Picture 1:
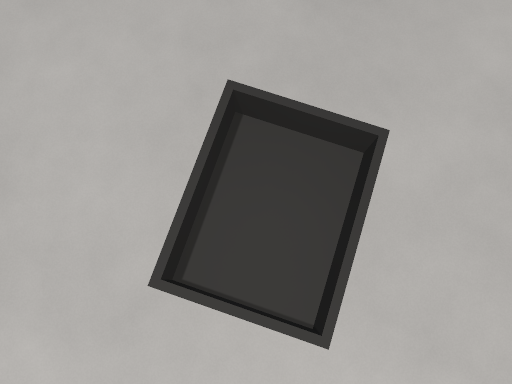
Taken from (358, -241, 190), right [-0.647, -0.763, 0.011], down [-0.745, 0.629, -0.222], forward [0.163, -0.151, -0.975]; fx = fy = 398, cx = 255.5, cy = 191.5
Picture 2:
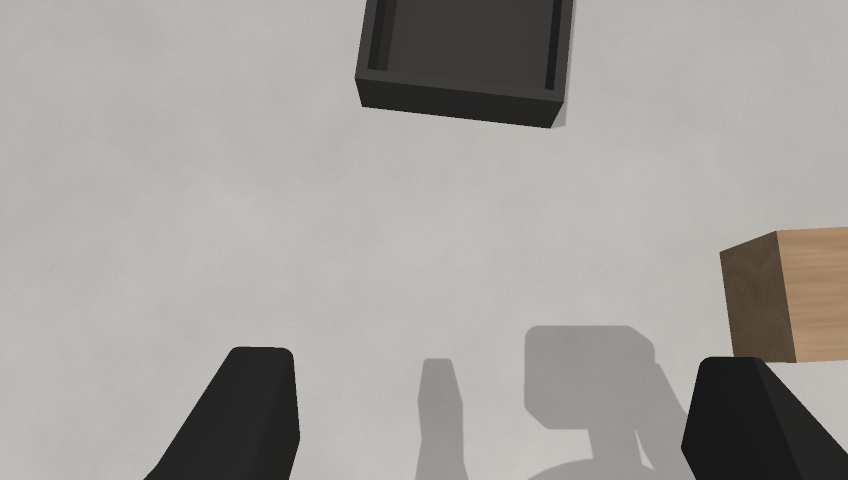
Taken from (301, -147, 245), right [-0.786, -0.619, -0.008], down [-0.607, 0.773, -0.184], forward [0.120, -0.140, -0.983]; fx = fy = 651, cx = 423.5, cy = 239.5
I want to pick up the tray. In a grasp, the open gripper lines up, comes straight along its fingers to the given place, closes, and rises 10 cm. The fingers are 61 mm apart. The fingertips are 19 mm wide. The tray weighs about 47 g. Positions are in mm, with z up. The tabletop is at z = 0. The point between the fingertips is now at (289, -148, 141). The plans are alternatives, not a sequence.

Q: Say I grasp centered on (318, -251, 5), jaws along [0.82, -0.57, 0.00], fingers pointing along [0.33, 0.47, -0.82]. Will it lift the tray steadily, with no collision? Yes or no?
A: No

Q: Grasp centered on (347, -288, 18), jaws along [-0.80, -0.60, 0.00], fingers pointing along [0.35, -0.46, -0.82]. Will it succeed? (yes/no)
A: yes

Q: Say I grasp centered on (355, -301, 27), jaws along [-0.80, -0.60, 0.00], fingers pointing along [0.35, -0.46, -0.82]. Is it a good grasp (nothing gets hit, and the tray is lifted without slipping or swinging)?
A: Yes.

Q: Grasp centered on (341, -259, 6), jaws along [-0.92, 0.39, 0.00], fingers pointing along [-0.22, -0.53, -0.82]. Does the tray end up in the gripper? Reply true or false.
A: false

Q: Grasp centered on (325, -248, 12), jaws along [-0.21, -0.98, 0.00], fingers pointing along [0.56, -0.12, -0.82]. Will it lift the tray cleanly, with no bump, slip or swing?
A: No.

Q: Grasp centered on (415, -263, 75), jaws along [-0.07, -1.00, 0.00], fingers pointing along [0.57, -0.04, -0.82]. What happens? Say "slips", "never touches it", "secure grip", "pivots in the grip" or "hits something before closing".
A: never touches it

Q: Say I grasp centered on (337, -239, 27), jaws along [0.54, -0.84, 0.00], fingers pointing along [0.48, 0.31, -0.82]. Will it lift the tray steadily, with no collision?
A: Yes
